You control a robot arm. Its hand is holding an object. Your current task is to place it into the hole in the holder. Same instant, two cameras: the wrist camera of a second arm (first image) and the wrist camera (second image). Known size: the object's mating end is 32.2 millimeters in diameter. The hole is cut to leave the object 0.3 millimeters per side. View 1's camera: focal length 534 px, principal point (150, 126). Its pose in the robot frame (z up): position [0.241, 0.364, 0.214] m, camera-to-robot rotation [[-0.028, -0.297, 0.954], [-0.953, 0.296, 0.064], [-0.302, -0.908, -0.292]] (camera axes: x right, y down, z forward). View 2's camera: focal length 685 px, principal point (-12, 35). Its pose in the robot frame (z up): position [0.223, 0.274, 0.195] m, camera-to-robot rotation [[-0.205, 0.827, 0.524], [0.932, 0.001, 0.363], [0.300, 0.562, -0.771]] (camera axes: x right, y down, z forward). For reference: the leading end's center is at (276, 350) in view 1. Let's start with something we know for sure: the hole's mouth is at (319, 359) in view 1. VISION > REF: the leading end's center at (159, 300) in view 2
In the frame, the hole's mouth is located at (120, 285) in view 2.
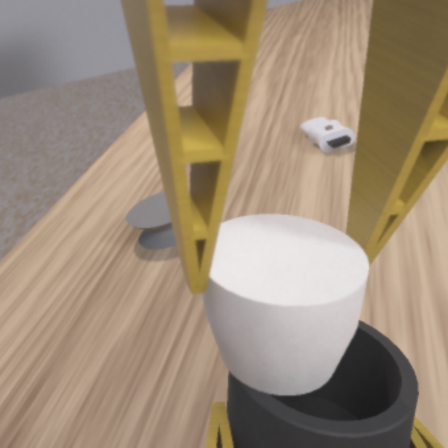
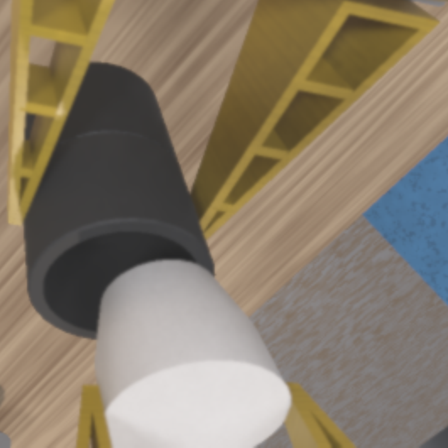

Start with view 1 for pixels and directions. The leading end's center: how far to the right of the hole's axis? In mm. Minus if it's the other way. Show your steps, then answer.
Leading end at (276, 350), hole at (319, 359)
Gap along the axis ≈ 0.7 mm
Pushed straight in, it lands at (276, 353)
Its miss has a component of 44.5 px to the left
Scale that way ≈ 4.78 px/mm
Offset = 44.5 / 4.78 = 9.3 mm
Final answer: -9.3

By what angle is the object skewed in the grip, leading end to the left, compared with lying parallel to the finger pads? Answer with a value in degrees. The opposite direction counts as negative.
-3

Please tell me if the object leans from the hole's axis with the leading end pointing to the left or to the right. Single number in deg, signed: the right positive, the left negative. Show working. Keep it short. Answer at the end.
Leading end at (276, 350)
20 mm back along its center line: (279, 273)
If it were straight, that would be at (282, 272)
The difference has a component of 2.9 px to the left
At about 4.92 px/mm, that's 2.9 / 4.92 = 0.6 mm
Its back end leans asin(0.6 / 20) = 2° that way, so its leading end points to the right
Final answer: 2

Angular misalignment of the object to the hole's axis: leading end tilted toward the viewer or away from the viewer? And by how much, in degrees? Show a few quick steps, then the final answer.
If it were straight, the object would be seen about 51° from end-on
It's seen about 49° from end-on
Its back end leans 51 - 49 = 2° toward the viewer, so its leading end points away from the viewer
Final answer: 2 degrees away
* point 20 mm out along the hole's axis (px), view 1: (328, 280)
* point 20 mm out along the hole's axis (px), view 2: (139, 376)
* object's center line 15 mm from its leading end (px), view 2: (179, 366)
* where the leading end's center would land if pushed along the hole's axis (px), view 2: (158, 297)
